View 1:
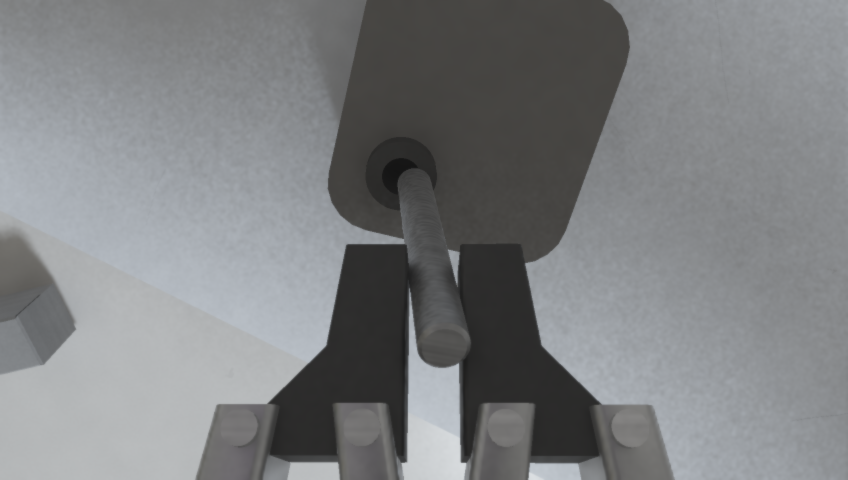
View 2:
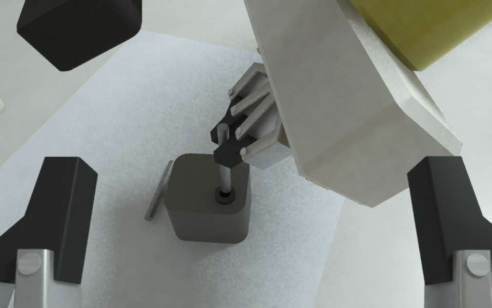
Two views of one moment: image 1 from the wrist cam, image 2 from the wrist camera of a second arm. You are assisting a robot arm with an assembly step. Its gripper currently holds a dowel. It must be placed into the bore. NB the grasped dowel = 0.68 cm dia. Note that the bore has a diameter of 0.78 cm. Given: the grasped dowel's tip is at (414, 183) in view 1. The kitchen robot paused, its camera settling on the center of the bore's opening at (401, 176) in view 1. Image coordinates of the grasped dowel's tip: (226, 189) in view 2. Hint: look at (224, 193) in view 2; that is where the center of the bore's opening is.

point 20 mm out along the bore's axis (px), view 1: (400, 209)
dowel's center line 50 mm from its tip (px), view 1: (437, 311)
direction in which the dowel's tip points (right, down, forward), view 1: [-0.08, -0.43, 0.90]
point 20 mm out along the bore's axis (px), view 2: (222, 175)
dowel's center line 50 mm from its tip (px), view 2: (223, 137)
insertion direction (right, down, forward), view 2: [0.05, 0.65, 0.76]
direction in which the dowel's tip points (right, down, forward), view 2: [-0.01, 0.69, 0.72]
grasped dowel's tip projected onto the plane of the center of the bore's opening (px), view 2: (226, 189)
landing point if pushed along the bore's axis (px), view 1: (414, 182)
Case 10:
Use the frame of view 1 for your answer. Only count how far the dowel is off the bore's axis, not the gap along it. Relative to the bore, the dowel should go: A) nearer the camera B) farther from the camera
A
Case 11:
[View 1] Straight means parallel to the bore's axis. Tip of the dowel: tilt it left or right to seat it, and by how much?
Right by 3°
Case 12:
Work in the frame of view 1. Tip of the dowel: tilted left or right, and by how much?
Left by 3°
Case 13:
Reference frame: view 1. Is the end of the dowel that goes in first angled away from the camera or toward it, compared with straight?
toward
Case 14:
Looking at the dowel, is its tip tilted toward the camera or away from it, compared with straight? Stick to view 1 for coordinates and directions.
toward
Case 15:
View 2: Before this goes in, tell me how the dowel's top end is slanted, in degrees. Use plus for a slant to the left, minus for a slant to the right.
-3°
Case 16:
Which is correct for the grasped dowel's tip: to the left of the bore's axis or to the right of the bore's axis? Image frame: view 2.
right
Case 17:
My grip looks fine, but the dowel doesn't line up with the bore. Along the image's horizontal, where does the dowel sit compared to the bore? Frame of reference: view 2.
To the right of it.
